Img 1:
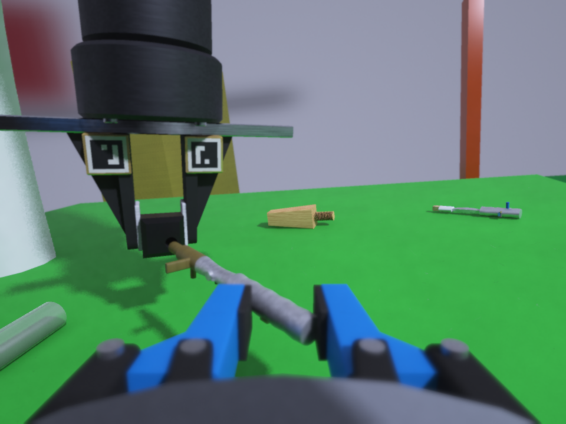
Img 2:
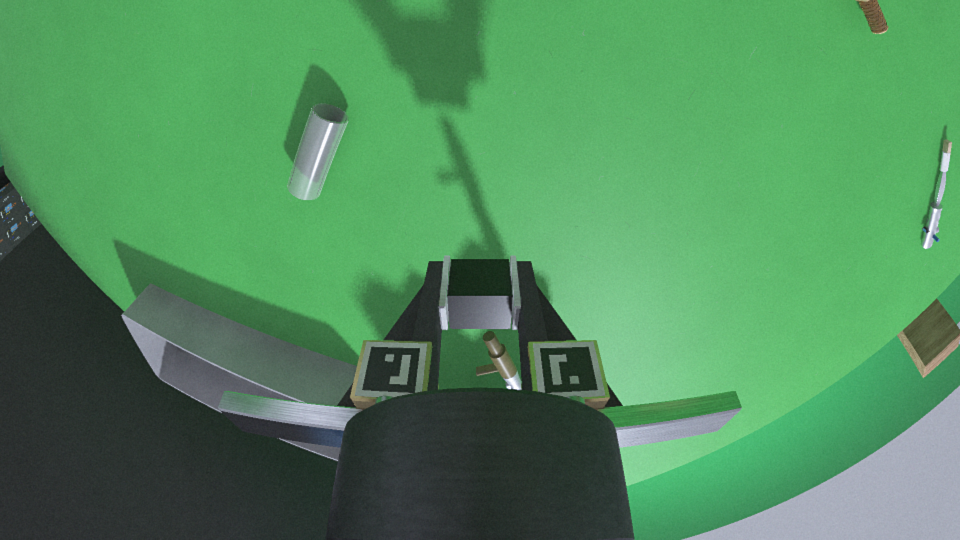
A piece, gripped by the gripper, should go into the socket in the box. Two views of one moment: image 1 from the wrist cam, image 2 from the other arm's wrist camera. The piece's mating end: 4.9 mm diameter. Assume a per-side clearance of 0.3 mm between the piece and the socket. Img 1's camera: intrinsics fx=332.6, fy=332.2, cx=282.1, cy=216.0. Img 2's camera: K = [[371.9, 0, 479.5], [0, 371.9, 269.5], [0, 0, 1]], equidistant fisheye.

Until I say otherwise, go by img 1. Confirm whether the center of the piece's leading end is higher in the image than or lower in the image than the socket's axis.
higher
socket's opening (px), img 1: (171, 242)
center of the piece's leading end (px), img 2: (488, 336)
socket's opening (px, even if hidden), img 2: (489, 308)
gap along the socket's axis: 12.6 mm
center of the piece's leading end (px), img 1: (173, 247)
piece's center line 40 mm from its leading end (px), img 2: (517, 387)
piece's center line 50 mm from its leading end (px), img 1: (241, 288)
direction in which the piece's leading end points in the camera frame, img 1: [-0.67, -0.20, 0.71]

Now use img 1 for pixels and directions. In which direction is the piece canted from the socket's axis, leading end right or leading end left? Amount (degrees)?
left, 19.9 deg
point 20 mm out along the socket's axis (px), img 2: (488, 347)
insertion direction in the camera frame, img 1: [-0.38, -0.16, 0.91]
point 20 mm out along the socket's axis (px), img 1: (175, 253)
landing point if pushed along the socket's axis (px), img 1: (171, 240)
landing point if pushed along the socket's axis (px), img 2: (489, 310)

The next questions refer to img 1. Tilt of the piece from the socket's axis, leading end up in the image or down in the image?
up
